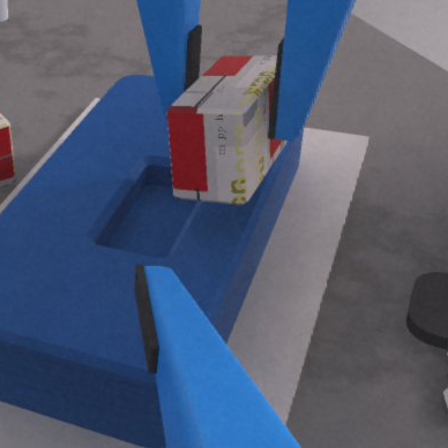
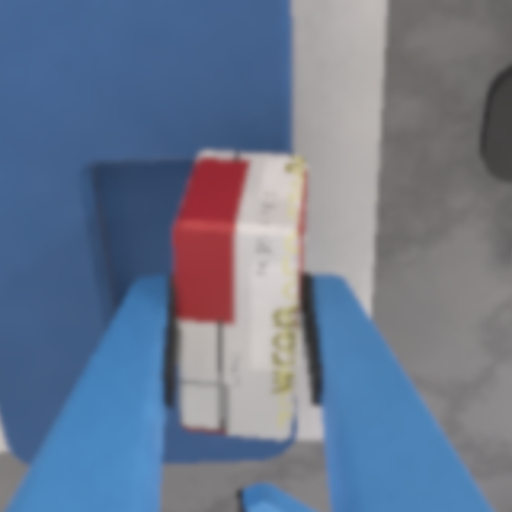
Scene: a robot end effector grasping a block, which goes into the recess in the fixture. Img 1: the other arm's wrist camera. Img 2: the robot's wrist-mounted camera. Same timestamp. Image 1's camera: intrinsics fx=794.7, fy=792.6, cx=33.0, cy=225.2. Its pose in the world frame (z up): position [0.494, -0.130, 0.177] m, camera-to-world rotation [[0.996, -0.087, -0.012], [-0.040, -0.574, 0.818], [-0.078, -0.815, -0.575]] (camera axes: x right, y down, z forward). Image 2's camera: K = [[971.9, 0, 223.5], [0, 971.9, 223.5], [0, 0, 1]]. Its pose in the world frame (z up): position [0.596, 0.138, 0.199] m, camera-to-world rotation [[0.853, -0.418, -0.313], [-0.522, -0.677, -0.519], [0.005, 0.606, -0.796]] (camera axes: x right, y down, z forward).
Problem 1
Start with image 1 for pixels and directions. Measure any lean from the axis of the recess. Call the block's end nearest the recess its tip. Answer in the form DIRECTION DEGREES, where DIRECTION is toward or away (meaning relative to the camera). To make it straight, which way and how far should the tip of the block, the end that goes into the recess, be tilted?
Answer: away 7
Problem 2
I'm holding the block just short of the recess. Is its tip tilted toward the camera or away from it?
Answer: Toward the camera.
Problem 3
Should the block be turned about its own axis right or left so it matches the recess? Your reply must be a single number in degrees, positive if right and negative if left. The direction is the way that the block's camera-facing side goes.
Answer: 2
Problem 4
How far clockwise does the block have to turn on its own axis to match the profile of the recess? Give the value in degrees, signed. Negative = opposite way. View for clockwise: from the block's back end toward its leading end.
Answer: -2
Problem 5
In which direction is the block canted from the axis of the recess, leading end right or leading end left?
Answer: Right
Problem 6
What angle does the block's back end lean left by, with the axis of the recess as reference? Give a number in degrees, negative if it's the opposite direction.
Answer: 6
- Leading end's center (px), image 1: [234, 168]
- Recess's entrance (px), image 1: [155, 201]
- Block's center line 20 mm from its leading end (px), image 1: [231, 94]
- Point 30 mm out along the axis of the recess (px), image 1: [156, 99]
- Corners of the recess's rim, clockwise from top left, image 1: [147, 157], [212, 168], [164, 254], [91, 238]
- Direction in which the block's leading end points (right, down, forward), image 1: [0.15, 0.88, 0.45]
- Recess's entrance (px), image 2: [153, 260]
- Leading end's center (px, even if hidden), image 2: [251, 256]
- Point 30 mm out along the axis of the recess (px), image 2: [144, 377]
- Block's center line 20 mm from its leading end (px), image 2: [237, 326]
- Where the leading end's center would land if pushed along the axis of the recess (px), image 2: [249, 223]
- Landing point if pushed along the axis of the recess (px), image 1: [231, 199]
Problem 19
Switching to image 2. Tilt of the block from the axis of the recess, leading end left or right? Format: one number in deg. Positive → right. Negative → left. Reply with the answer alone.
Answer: 8
